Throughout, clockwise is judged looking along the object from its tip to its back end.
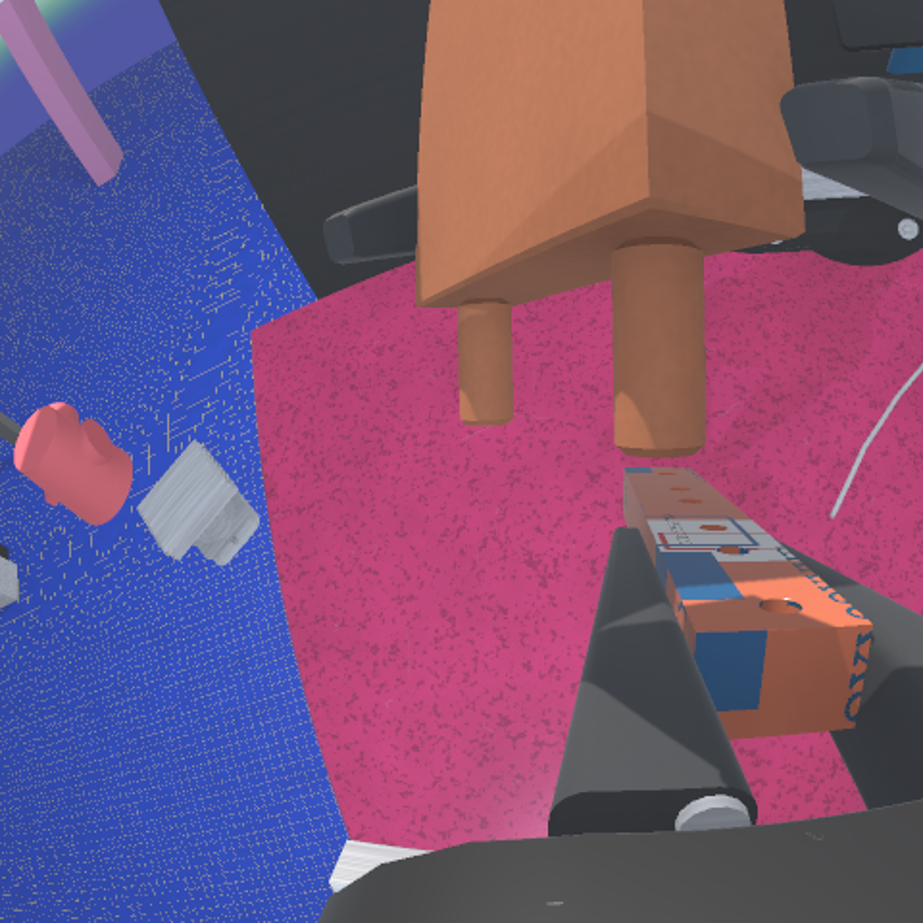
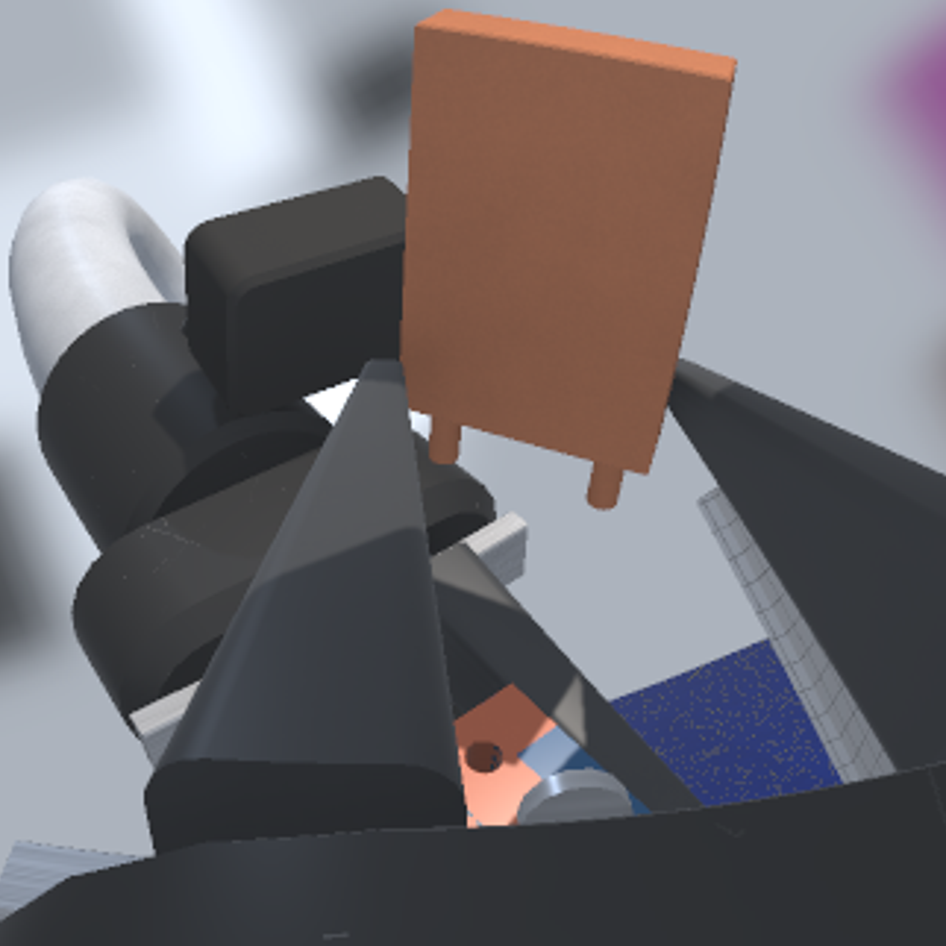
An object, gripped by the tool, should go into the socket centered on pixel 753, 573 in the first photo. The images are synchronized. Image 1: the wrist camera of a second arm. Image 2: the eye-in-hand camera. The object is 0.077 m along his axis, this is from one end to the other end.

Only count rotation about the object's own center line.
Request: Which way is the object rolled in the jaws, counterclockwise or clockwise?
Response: Counterclockwise
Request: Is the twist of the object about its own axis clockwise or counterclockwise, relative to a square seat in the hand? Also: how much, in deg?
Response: Counterclockwise, 25°
